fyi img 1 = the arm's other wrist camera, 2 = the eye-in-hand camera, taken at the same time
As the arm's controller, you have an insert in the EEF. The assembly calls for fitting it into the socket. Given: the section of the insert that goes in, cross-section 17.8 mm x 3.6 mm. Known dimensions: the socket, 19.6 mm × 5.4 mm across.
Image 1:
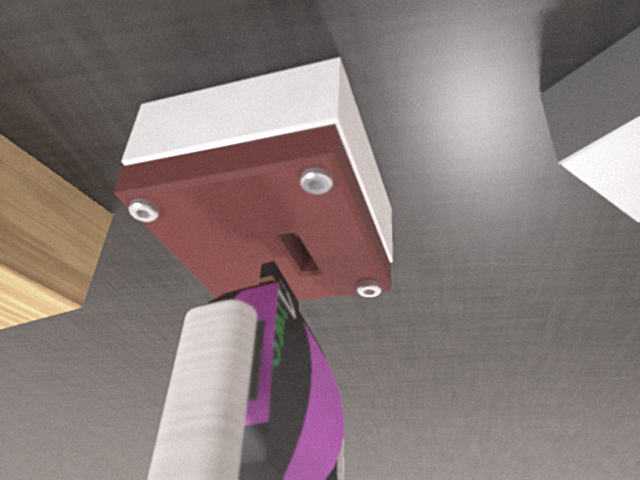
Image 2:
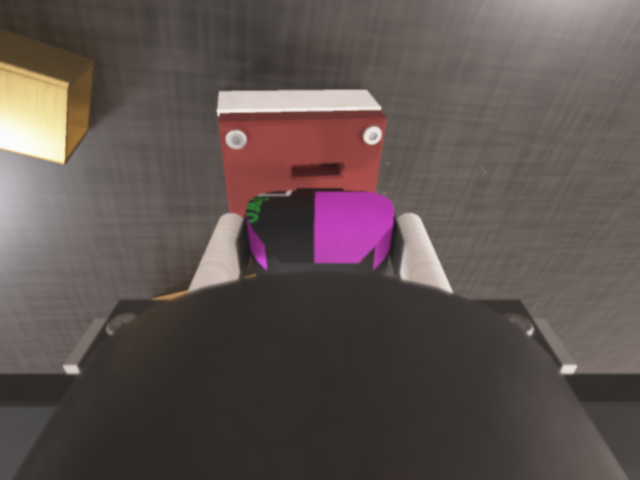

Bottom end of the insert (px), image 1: (280, 282)
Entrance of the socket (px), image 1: (299, 256)
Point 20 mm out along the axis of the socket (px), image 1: (293, 323)
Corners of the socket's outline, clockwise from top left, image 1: (276, 237), (296, 234), (319, 273), (301, 275)
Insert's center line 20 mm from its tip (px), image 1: (275, 346)
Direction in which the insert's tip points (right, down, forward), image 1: [0.02, -0.70, 0.72]
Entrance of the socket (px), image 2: (317, 171)
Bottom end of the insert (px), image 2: (319, 191)
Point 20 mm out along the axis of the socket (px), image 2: (326, 199)
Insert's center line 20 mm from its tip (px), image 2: (319, 217)
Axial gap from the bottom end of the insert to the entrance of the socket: 8 mm
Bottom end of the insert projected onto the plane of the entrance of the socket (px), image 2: (316, 181)
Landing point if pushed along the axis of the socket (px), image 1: (283, 257)
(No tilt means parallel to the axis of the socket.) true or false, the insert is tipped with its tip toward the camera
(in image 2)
false
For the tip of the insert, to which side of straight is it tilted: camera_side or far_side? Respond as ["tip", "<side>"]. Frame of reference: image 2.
["tip", "far_side"]
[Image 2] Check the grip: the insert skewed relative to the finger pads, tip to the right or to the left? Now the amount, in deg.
0°
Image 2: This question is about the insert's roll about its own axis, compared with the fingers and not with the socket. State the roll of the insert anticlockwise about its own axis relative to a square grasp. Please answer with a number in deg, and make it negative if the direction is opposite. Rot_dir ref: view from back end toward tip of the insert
0
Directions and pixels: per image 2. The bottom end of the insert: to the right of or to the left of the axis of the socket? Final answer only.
Left
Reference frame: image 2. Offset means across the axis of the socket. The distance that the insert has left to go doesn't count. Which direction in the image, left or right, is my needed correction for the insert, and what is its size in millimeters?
Right, 1 mm
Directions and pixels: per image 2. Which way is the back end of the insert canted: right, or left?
It's canted left.
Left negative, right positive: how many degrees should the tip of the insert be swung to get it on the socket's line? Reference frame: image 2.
-8°
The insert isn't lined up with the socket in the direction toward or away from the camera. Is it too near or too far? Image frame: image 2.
Too far
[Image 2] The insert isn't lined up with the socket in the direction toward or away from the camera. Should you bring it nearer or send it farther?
Nearer
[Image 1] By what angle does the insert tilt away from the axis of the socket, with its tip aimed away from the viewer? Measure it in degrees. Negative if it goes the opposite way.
12
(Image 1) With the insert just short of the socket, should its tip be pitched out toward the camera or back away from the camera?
Out toward the camera
